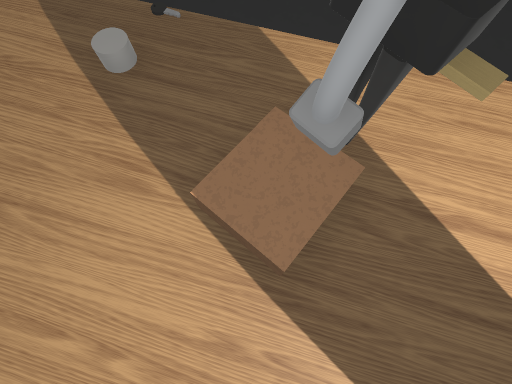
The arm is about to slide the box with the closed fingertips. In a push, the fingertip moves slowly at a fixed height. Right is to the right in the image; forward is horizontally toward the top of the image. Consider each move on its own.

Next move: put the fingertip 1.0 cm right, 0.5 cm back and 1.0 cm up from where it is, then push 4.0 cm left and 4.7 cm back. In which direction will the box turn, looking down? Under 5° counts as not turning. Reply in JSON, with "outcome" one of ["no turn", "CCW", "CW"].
{"outcome": "CW"}

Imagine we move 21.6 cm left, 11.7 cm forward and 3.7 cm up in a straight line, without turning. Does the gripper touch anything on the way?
No.

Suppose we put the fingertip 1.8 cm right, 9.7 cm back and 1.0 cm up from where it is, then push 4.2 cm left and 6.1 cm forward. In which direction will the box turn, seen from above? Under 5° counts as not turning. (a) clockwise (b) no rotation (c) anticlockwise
c

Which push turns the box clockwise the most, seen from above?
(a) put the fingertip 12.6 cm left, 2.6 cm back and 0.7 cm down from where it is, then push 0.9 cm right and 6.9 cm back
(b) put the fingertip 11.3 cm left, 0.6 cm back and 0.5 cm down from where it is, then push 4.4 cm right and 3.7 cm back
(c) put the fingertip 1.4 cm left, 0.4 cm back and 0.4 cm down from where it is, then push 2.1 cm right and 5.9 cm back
(c)

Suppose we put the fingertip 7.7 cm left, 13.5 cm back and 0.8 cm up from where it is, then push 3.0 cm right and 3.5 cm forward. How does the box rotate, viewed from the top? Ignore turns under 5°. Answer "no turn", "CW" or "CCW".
CCW

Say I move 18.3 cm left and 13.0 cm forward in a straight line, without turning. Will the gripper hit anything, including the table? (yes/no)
no

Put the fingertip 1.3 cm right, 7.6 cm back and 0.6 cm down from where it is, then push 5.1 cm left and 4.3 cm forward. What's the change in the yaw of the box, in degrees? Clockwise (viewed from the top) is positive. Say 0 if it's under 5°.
-30

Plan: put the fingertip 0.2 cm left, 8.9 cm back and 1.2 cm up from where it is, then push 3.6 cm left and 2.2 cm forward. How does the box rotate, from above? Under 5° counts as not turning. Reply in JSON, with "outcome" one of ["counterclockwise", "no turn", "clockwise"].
{"outcome": "no turn"}

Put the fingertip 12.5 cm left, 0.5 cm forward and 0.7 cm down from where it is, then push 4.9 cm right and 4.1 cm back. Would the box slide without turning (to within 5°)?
Yes

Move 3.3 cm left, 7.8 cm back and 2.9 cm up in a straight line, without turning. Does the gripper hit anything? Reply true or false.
true
